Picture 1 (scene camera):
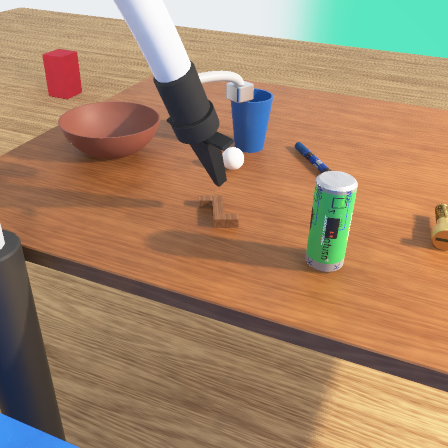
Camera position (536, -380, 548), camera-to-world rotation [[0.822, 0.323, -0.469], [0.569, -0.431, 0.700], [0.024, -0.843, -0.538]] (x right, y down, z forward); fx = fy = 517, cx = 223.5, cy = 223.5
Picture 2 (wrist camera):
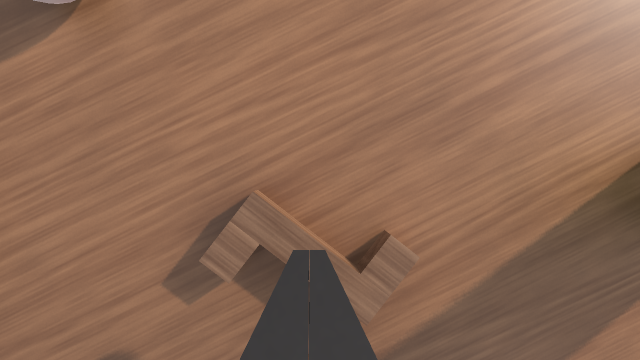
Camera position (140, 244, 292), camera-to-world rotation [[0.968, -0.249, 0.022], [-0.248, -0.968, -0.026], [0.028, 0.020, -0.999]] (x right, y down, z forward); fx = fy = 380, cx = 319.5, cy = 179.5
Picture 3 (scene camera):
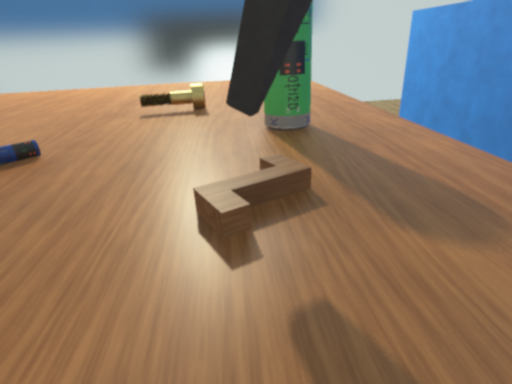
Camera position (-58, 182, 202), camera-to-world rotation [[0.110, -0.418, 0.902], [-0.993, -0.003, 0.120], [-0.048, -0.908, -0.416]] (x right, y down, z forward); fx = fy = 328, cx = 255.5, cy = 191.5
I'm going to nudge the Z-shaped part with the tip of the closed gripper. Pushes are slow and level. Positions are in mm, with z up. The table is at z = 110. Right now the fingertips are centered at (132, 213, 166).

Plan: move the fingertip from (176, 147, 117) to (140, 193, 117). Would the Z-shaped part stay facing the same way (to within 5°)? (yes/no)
yes
